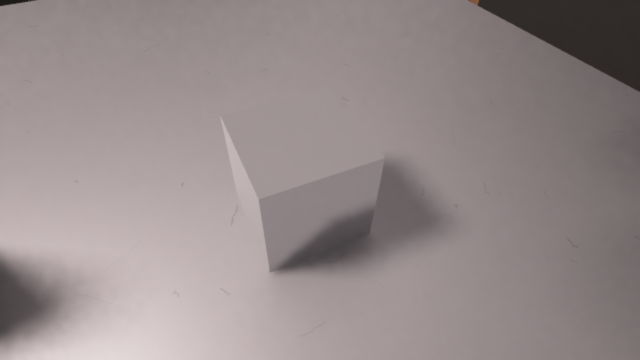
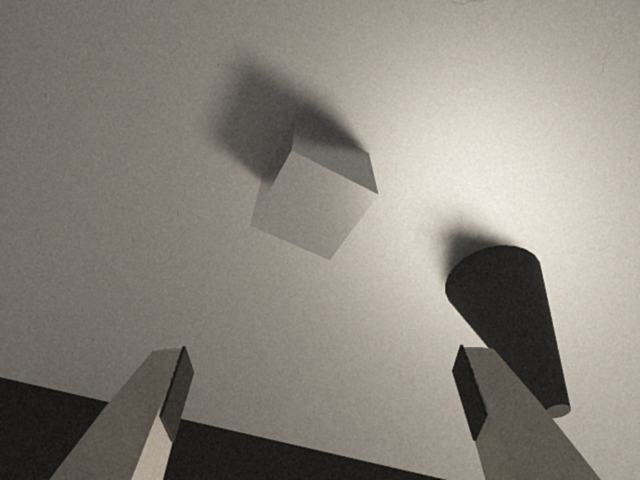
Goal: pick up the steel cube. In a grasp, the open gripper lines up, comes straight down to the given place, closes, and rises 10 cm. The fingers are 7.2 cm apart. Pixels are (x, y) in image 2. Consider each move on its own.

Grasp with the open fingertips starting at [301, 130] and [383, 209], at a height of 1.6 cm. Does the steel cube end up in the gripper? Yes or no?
No

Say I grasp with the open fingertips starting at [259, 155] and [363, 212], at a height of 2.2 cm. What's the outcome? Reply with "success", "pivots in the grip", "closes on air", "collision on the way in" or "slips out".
success

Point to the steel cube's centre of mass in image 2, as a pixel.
[313, 187]

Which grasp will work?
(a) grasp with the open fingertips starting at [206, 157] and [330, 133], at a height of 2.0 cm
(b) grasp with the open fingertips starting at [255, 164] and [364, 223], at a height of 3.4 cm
(b)
